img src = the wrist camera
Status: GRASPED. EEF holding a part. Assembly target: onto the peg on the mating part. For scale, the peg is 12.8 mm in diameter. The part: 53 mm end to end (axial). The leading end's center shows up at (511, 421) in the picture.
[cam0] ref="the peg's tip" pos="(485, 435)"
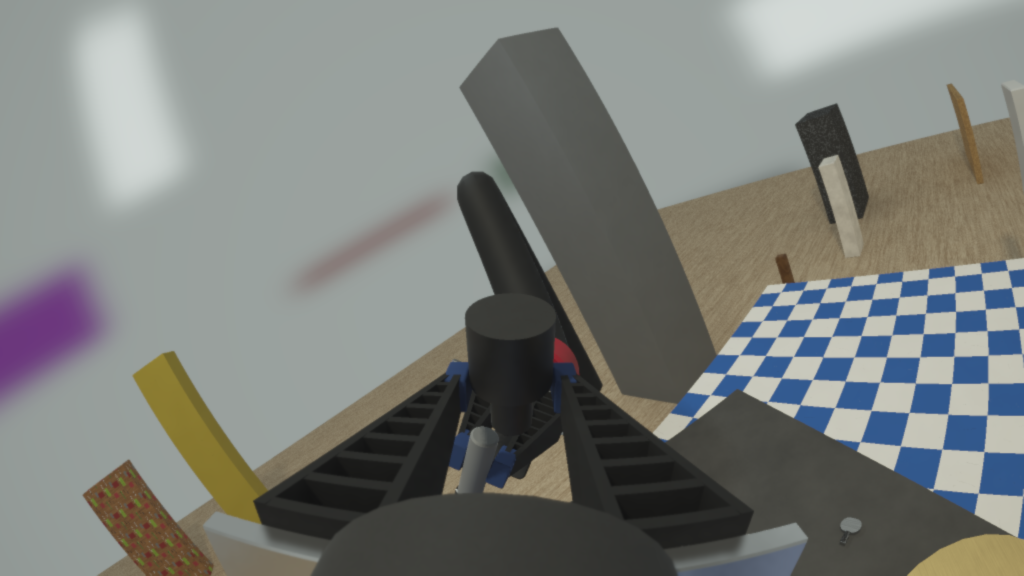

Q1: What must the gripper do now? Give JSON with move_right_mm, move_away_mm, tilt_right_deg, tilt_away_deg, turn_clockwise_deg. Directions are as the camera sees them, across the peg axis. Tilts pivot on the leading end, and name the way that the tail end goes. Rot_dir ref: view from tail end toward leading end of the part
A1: {"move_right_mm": -9.3, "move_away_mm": -2.0, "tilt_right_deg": 13, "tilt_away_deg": 3, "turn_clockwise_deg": 0}
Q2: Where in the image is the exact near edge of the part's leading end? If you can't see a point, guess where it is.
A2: (508, 436)
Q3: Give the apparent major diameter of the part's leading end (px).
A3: 41 px
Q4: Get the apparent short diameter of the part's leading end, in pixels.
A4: 28 px
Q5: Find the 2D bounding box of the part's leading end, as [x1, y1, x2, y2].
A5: [491, 407, 531, 436]
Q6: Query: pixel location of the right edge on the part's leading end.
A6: (531, 424)
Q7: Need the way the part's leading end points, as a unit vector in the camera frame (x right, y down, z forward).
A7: [0.01, 0.89, 0.45]
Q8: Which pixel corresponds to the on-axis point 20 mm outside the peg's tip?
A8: (493, 403)
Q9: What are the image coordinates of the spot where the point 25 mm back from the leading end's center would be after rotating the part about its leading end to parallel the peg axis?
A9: (525, 377)
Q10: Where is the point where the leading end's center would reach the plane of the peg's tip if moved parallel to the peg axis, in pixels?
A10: (506, 438)
